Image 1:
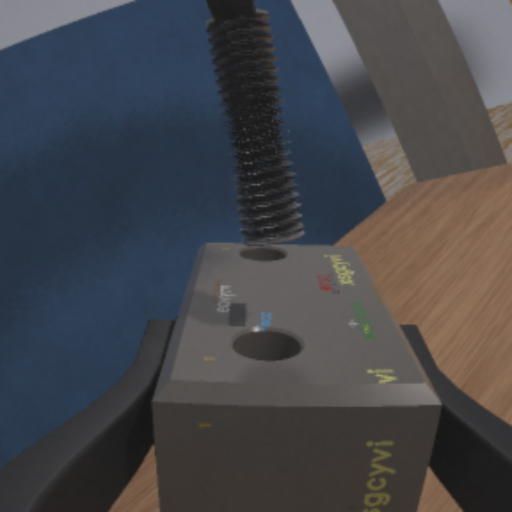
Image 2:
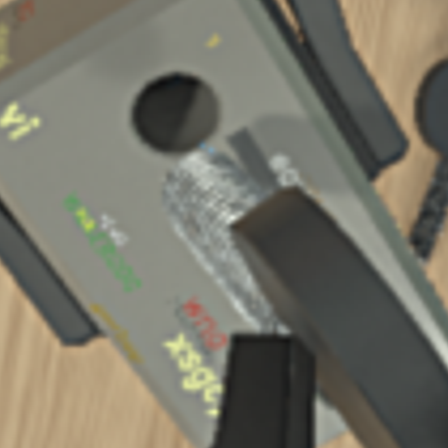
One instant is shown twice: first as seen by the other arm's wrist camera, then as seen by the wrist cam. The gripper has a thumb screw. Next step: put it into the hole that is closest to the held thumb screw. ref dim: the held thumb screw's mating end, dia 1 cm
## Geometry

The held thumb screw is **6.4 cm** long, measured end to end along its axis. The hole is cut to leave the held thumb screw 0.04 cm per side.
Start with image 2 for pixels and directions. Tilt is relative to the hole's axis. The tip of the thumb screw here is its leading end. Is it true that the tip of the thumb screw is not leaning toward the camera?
No

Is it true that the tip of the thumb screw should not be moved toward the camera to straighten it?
Yes

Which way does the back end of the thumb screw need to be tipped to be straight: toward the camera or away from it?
The back end needs to be tipped toward the camera.

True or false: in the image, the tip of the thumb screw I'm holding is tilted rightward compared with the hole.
False

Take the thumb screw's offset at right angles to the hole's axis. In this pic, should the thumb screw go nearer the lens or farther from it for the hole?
Nearer

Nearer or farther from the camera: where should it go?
nearer

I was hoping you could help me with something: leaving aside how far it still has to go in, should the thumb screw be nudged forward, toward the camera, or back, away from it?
forward
